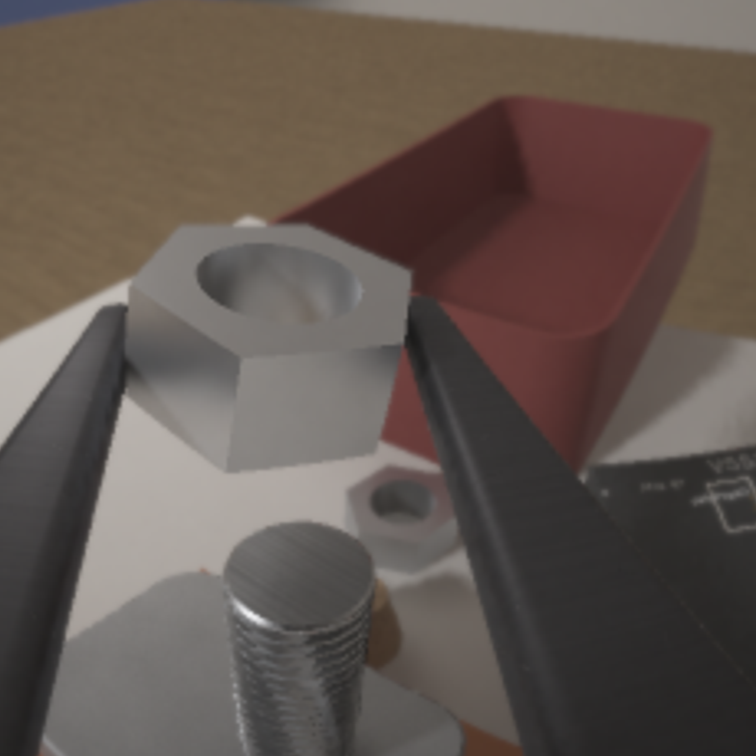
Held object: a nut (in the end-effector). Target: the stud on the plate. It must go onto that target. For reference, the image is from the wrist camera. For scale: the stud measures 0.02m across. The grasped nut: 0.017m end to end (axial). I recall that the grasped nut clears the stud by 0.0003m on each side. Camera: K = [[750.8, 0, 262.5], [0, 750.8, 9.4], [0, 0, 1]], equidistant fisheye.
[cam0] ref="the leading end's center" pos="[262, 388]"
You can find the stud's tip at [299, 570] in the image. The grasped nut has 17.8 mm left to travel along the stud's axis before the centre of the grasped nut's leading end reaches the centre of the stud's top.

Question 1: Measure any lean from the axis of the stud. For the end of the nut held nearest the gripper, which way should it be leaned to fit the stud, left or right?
left

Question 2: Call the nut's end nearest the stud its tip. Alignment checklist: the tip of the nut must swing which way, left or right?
right

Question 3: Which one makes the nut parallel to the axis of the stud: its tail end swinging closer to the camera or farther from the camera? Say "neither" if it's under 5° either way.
neither

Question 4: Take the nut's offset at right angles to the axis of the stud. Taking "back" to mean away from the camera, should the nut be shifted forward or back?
forward

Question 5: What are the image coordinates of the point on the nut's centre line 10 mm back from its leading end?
[272, 327]

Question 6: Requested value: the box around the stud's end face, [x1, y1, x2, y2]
[227, 521, 371, 625]

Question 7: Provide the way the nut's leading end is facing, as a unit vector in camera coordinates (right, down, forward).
[-0.12, 0.98, 0.14]

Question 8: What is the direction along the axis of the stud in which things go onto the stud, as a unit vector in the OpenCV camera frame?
[0.02, 0.99, 0.16]

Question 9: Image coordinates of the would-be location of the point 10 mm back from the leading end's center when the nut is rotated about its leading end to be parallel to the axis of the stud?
[260, 327]

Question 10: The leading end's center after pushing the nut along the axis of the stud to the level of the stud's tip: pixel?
[265, 479]

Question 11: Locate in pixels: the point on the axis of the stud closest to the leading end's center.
[300, 479]

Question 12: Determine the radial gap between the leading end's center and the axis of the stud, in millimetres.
18.2
